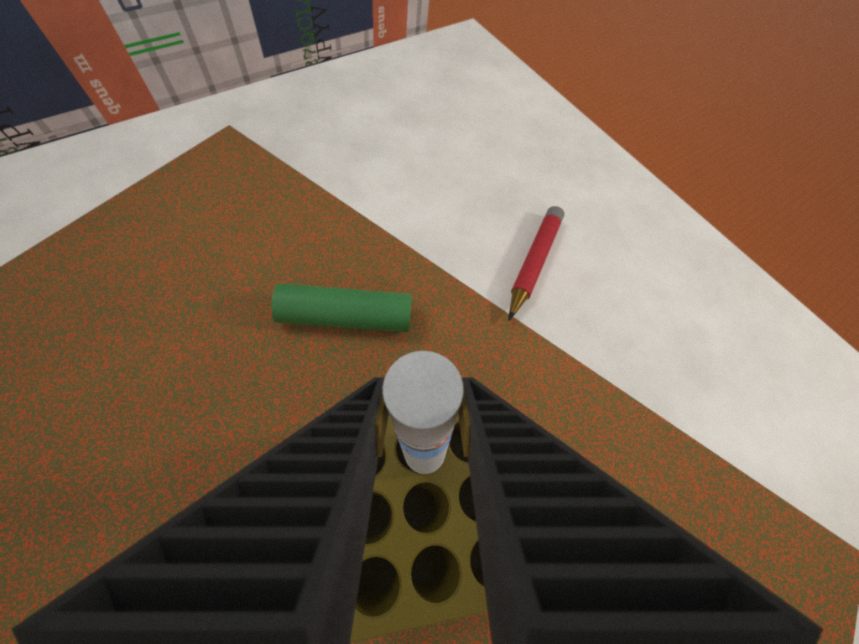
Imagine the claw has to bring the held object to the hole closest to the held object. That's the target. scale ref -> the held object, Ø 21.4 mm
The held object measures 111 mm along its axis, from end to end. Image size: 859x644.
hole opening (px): (417, 447)
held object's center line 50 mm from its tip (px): (424, 433)
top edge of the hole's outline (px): (418, 425)
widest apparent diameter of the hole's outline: 45 px
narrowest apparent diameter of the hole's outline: 43 px
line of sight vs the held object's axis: 8°
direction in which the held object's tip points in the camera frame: [0.00, 0.45, 0.89]

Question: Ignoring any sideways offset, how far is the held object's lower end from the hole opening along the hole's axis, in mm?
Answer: Unclear when looking along the axis: about 0 to 8 mm. A look from the side would help.
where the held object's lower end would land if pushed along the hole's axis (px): (424, 452)

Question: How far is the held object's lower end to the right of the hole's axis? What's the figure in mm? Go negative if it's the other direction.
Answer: 3

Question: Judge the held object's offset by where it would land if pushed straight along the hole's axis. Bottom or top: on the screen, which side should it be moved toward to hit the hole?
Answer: top

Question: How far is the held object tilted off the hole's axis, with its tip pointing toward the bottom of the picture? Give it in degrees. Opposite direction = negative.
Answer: 1

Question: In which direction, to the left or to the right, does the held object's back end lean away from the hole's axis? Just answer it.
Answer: left

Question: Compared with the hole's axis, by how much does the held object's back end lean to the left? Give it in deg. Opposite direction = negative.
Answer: 6
